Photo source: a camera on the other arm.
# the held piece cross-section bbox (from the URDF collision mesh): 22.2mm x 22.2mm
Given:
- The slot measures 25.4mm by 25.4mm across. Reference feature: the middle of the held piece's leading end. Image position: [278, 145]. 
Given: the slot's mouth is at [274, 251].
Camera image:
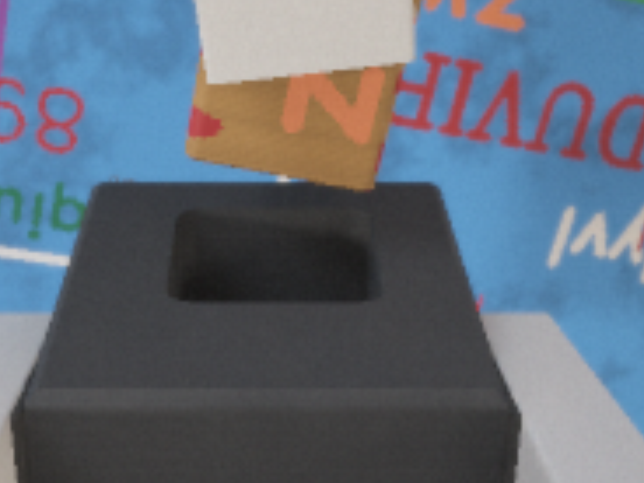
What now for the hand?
Swing the held piece's rear end 11° to the left and 3° toward the viewer, pivoting on its leading end. Shift the held piece 7.1 mm toward the viewer. Then push it straight in.
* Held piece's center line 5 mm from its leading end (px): [286, 105]
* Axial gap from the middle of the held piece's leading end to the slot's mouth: 10.8 mm
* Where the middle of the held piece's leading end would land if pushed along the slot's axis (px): [277, 226]
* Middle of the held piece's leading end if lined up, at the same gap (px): [275, 168]
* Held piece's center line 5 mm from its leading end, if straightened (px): [278, 105]
